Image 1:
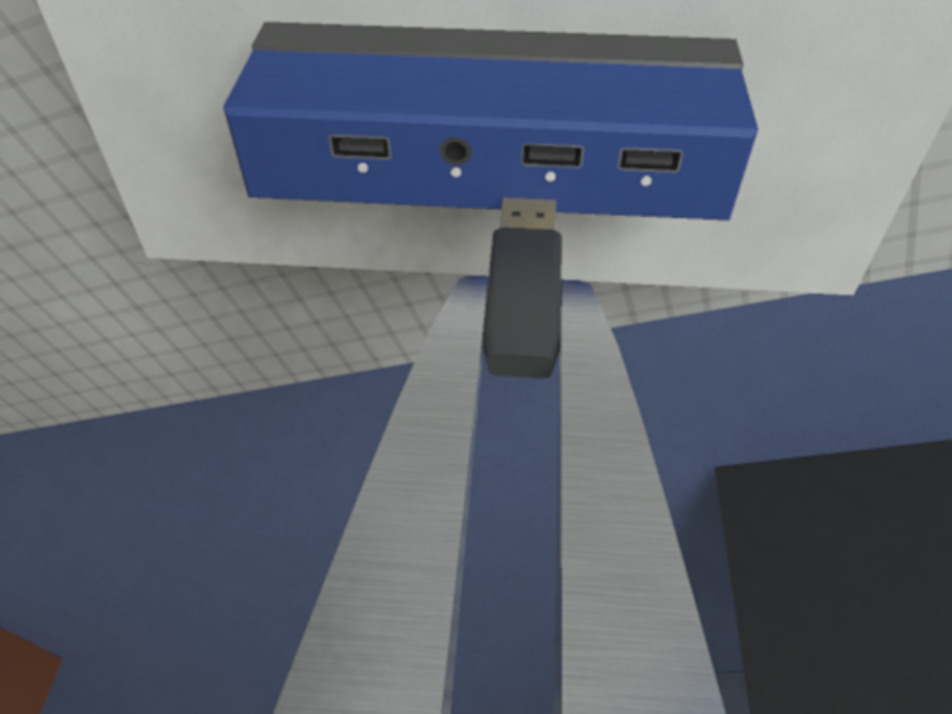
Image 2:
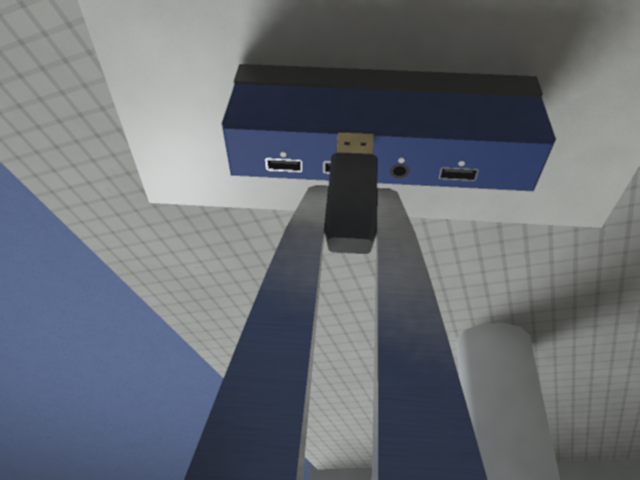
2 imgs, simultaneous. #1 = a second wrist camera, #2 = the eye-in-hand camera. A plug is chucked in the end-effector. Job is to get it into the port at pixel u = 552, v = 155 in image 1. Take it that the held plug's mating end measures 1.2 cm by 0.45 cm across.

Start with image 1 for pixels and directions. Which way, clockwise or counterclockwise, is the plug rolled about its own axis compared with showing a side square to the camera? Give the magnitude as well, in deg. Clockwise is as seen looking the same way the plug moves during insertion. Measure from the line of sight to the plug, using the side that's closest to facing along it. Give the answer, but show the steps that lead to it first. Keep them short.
Across its tip, its midline runs from [502, 205] to [555, 207]
Square to the camera, that would run from [502, 205] to [555, 207]
So it's rolled about 0°
Answer: 0 degrees
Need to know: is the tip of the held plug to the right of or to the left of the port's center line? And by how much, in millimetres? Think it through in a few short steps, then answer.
Tip at [528, 206], port at [552, 155]
Gap along the axis ≈ 0.2 mm
Pushed straight in, it lands at [528, 205]
Its miss has a component of 21.4 px left
Scale that way ≈ 4.56 px/mm
Offset = 21.4 / 4.56 = 4.7 mm
Answer: 4.7 mm left
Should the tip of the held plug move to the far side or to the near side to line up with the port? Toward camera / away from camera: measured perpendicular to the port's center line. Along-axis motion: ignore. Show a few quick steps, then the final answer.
Image 1: tip at [528, 206], port at [552, 155]
Image 2: tip at [355, 138], port at [341, 168]
Let g be the gap along the axis, d the offset away from image 1's camera, and s the offset to the right in image 1
s ≈ -4.7 mm
In image 1 it looks 11.1 mm out along the axis: 0.57 g + 0.82 d + 0.02 s = 11.1
In image 2 it looks -10.2 mm out along the axis: 0.66 g - 0.75 d + 0.04 s = -10.2
Solving: g = 0.2 mm, d = 13.5 mm
Answer: near side
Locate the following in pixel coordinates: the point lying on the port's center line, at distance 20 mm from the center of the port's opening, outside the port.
[550, 215]
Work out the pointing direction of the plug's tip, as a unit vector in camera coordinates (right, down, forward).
[0.08, -0.76, 0.65]
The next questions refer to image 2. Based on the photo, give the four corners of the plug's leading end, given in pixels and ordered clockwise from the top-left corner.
[337, 132], [373, 133], [372, 144], [337, 142]
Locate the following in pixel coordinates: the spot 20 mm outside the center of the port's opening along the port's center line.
[338, 208]
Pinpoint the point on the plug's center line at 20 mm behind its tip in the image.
[353, 178]
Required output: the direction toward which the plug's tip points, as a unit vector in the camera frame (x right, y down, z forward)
[0.08, -0.76, 0.65]
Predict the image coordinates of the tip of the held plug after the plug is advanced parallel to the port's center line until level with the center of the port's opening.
[355, 138]
